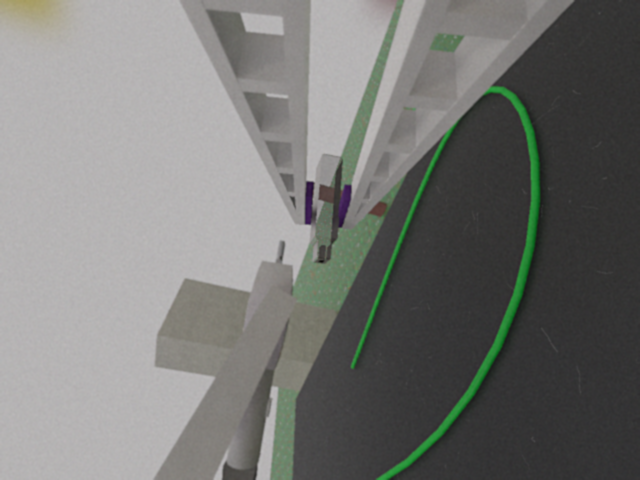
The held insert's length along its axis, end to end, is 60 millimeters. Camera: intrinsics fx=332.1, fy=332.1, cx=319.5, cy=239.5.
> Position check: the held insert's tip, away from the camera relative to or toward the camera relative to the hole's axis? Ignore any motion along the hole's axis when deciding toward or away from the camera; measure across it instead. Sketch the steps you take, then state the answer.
Tip at (282, 242), hole at (321, 261)
Gap along the axis ≈ 6.4 mm
Pushed straight in, it lands at (285, 215)
Its miss has a component of 40.2 px toward the camera
Scale that way ≈ 0.98 px/mm
Offset = 40.2 / 0.98 = 41.0 mm
=> toward
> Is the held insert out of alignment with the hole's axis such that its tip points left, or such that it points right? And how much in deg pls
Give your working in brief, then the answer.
Tip at (282, 242)
30 mm back along its center line: (256, 387)
If it were straight, that would be at (265, 389)
The difference has a component of 9.8 px left
At about 5.12 px/mm, that's 9.8 / 5.12 = 1.9 mm
Its tail end leans asin(1.9 / 30) = 4° that way, so its tip points right
=> right, 4°
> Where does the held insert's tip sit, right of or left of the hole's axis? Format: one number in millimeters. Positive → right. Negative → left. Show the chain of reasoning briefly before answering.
Tip at (282, 242), hole at (321, 261)
Gap along the axis ≈ 6.4 mm
Pushed straight in, it lands at (285, 215)
Its miss has a component of 38.1 px left
Scale that way ≈ 3.49 px/mm
Offset = 38.1 / 3.49 = 10.9 mm
=> -10.9
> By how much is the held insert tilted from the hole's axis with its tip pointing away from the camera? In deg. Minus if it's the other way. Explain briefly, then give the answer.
If it were straight, the held insert would be seen about 74° from end-on
It's seen about 76° from end-on
Its tail end leans 76 - 74 = 2° away from the camera, so its tip points toward the camera
=> -2
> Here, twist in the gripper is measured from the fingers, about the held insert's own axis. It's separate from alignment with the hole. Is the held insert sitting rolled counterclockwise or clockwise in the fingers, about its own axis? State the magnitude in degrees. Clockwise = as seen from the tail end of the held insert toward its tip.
counterclockwise, 9°
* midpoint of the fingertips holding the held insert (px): (278, 298)
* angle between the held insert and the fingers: 19°
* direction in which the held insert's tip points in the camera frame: [0.14, -0.95, 0.26]
